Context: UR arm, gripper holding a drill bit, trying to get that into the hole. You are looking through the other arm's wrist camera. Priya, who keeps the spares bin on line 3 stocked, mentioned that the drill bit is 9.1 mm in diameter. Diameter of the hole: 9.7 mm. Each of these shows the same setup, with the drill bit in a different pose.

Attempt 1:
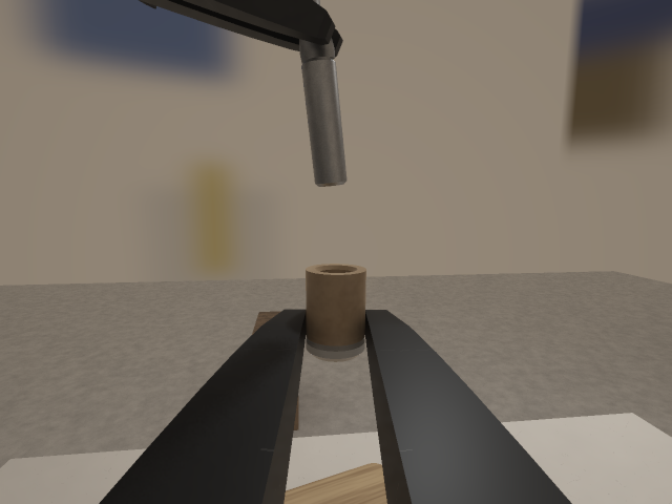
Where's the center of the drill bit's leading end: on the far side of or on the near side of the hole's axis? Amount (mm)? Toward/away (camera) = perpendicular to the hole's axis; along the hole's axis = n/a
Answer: far side, 6 mm
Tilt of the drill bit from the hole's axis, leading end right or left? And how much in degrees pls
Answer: right, 6 degrees
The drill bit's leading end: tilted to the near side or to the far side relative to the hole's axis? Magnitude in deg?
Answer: far side, 6 degrees
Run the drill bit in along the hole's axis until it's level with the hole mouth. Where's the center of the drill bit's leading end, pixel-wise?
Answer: [330, 265]
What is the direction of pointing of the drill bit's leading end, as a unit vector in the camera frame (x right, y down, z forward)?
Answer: [0.10, 0.97, 0.24]

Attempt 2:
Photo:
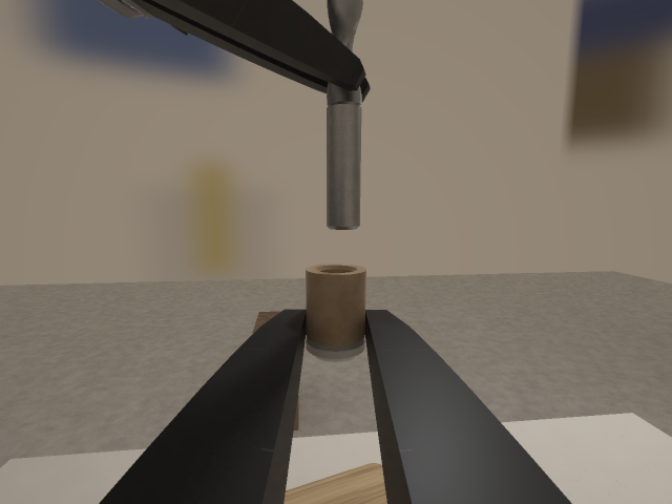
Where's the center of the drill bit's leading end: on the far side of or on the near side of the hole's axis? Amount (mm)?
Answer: 0 mm
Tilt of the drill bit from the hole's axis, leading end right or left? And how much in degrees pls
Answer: 0 degrees
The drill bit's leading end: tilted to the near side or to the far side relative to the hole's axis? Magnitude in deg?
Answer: near side, 1 degree
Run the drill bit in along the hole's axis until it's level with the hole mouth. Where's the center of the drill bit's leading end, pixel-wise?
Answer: [342, 269]
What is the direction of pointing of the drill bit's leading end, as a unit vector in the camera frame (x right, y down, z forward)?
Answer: [-0.01, 0.99, 0.13]

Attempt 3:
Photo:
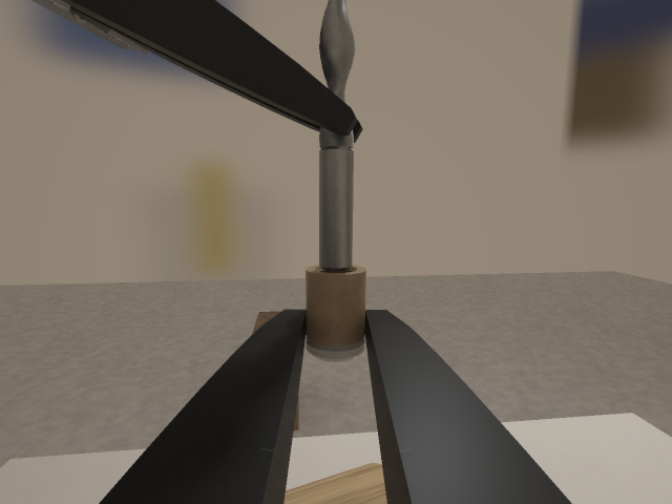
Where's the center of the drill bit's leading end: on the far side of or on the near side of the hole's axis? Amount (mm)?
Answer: 0 mm
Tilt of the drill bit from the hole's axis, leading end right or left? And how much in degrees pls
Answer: 0 degrees
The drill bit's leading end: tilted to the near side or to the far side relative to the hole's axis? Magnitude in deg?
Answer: 0 degrees
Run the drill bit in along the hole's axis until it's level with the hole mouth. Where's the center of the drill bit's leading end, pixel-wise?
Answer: [335, 268]
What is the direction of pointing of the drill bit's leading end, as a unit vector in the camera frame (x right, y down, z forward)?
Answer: [-0.01, 0.99, 0.14]

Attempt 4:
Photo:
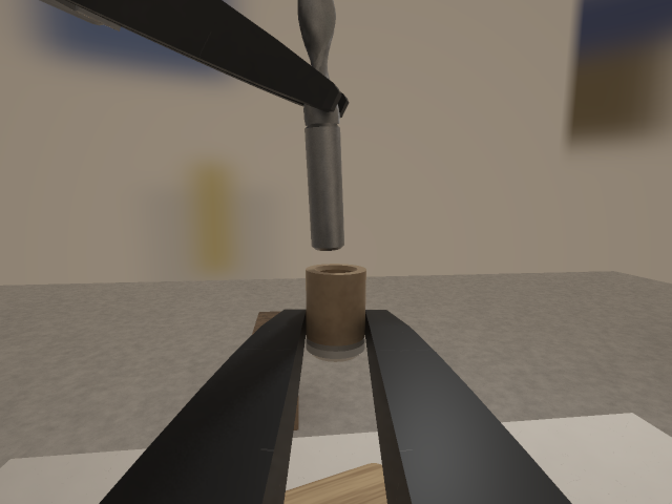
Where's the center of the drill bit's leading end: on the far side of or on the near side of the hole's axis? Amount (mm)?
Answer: far side, 1 mm
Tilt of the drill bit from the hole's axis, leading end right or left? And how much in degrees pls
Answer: right, 3 degrees
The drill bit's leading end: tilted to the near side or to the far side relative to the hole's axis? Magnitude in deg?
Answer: far side, 5 degrees
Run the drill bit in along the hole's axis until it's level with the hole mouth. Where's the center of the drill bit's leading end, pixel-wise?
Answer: [328, 268]
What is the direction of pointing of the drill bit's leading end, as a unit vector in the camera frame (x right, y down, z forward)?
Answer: [0.04, 0.97, 0.23]

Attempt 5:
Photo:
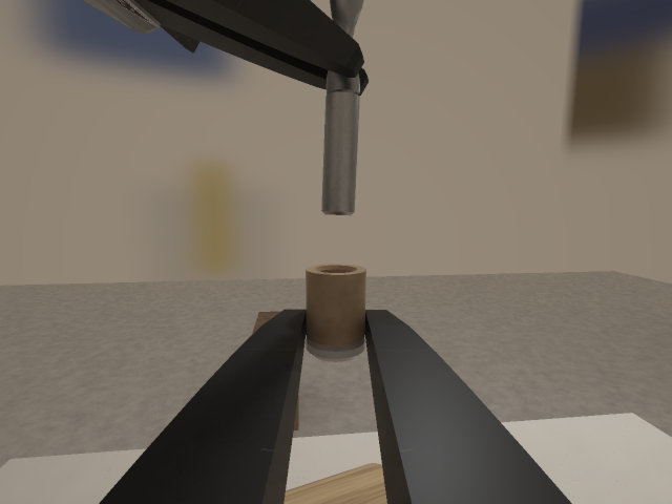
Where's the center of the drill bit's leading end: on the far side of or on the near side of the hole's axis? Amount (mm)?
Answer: far side, 2 mm
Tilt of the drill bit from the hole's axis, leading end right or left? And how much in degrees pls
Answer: left, 2 degrees
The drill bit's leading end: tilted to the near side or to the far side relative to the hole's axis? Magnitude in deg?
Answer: near side, 2 degrees
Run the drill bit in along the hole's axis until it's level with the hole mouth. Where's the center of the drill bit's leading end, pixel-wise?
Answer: [337, 267]
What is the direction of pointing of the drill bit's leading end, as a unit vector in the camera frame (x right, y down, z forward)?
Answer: [-0.04, 0.99, 0.11]

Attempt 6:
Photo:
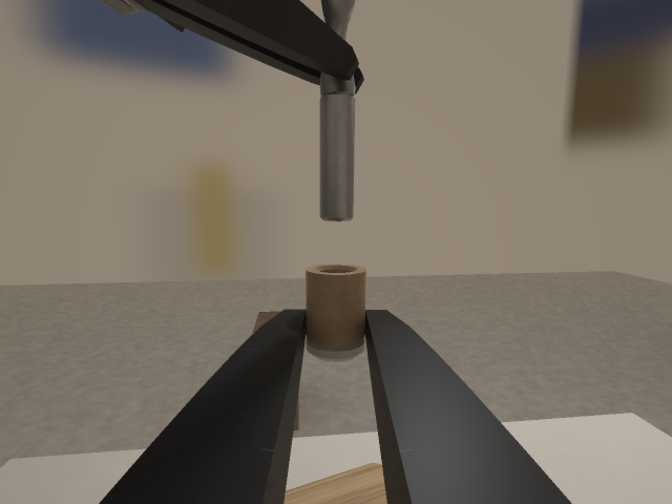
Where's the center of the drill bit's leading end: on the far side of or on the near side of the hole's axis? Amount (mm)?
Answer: 0 mm
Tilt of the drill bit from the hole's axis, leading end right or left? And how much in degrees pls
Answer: 0 degrees
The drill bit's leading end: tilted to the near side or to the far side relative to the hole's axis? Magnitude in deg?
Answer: 0 degrees
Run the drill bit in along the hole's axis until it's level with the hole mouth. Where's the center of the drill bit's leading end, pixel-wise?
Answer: [336, 268]
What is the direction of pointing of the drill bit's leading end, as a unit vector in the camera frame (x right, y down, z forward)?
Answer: [-0.01, 0.99, 0.14]

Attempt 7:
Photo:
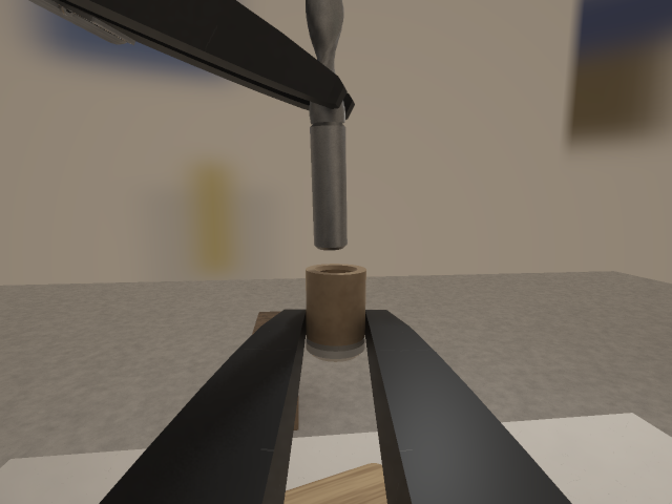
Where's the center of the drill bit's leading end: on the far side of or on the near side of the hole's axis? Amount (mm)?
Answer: 0 mm
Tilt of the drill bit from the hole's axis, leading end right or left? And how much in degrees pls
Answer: right, 2 degrees
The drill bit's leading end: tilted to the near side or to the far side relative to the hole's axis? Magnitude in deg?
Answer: far side, 5 degrees
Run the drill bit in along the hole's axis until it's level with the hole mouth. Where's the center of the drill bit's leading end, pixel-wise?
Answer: [330, 268]
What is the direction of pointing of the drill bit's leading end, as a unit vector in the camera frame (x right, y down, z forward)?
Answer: [0.02, 0.97, 0.24]

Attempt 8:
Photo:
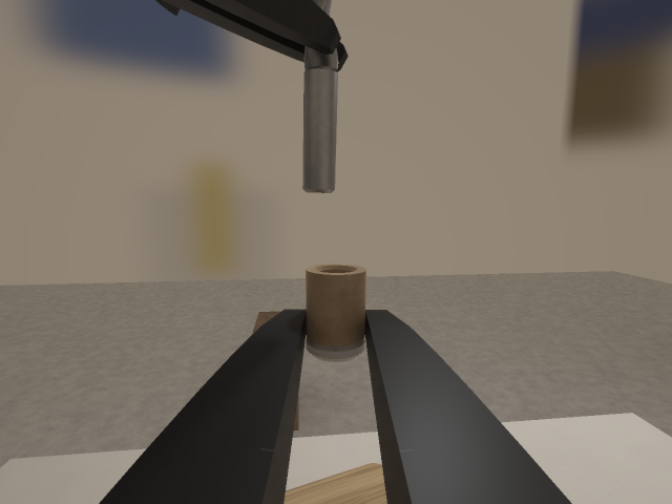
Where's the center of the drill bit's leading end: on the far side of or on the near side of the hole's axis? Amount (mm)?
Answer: far side, 5 mm
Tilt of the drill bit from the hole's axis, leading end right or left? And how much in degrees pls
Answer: left, 1 degree
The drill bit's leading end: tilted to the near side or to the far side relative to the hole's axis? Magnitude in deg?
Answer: far side, 2 degrees
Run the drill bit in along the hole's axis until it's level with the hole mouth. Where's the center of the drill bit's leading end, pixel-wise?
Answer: [318, 265]
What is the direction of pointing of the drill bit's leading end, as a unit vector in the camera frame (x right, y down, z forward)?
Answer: [-0.03, 0.98, 0.18]
